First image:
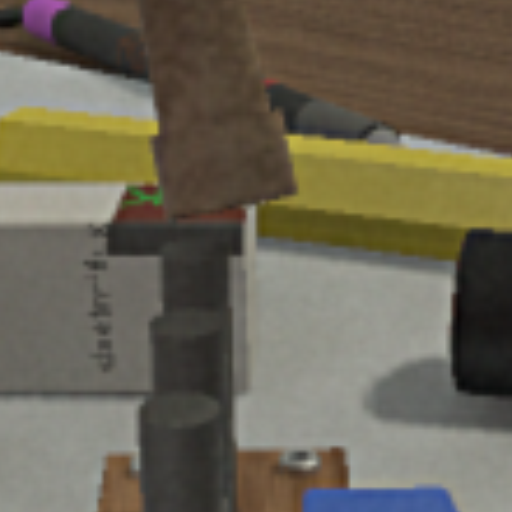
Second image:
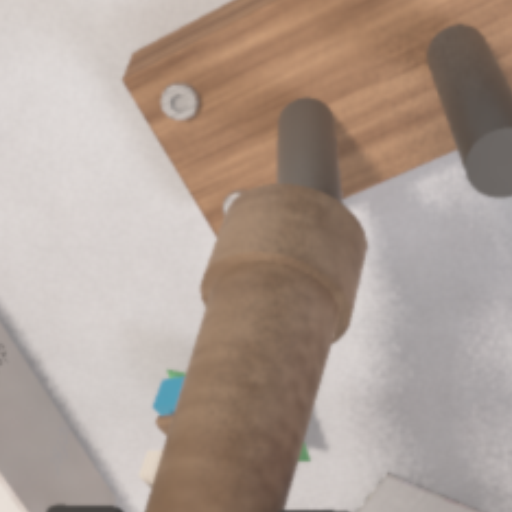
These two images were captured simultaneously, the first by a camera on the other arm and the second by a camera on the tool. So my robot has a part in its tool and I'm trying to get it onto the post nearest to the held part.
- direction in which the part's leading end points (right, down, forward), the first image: [0.20, 0.98, -0.02]
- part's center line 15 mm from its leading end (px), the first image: (202, 63)

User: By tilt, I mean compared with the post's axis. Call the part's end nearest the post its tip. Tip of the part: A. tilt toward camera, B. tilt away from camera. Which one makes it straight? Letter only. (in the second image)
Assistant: B
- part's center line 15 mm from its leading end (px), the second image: (258, 360)
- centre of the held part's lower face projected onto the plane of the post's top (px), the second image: (294, 212)
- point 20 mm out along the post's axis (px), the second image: (315, 364)
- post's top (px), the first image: (194, 250)
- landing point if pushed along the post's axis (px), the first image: (233, 249)
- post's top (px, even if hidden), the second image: (310, 245)
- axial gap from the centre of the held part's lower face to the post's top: 4.5 mm
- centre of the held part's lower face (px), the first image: (232, 208)
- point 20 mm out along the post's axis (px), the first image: (186, 61)
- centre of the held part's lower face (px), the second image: (294, 234)

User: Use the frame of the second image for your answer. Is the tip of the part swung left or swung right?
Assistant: It's swung right.

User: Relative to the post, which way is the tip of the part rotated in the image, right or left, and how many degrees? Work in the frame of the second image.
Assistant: Right, 13 degrees

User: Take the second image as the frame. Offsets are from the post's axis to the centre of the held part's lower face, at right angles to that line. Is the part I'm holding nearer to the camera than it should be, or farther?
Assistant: It's nearer than it should be.

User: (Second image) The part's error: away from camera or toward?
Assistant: Toward the camera.
